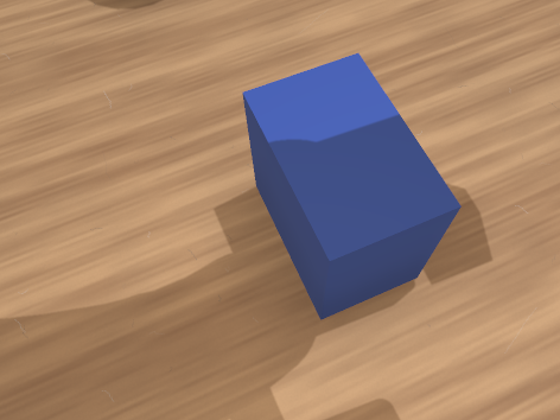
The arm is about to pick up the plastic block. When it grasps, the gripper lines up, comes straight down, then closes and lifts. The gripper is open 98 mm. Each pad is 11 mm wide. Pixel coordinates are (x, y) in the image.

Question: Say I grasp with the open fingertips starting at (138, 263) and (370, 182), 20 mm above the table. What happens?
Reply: A finger hits the plastic block on the way in.
